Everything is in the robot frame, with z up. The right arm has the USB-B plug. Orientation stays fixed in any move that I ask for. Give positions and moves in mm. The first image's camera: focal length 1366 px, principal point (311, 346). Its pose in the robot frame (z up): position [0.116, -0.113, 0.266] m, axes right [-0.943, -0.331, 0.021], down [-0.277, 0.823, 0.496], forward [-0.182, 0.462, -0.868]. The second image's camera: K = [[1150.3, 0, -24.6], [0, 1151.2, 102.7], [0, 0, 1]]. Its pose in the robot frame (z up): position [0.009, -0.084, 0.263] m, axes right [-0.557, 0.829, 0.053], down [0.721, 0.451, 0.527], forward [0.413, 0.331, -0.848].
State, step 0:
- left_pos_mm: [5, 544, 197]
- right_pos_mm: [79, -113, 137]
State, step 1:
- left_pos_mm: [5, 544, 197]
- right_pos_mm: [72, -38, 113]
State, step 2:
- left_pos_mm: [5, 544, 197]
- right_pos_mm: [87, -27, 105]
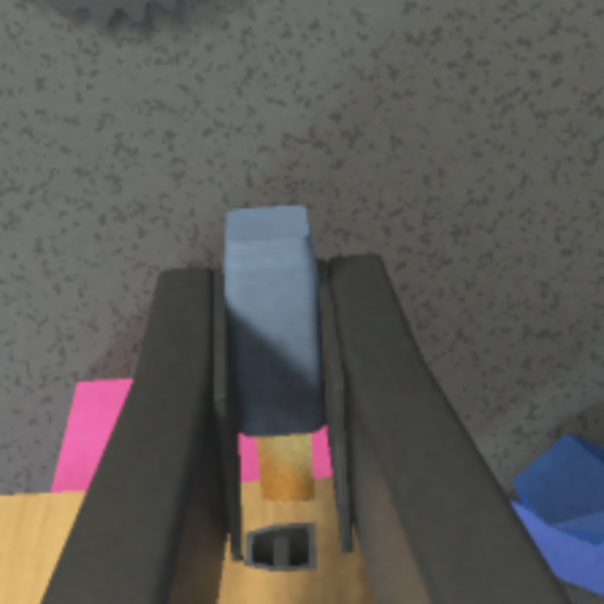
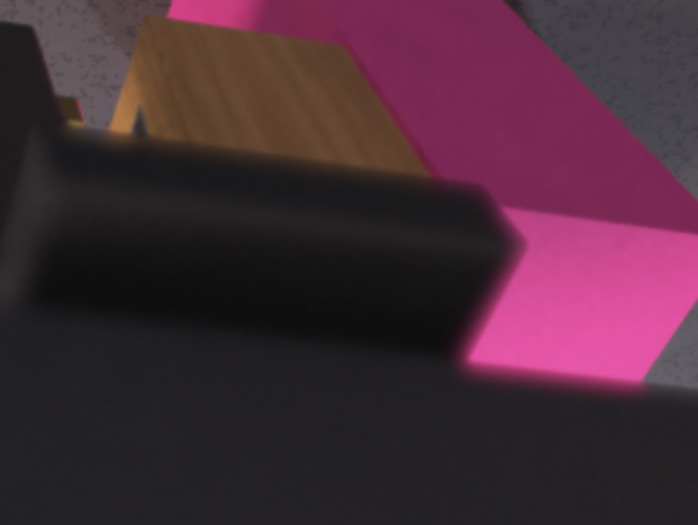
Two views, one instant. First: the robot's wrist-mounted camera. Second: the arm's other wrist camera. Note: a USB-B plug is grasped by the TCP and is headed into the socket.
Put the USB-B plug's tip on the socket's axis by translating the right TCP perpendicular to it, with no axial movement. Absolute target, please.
[89, -26, 105]

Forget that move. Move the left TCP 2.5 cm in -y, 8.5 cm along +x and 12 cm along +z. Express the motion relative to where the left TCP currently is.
[85, -25, 120]

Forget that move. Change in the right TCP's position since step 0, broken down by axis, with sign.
[8, 86, -32]
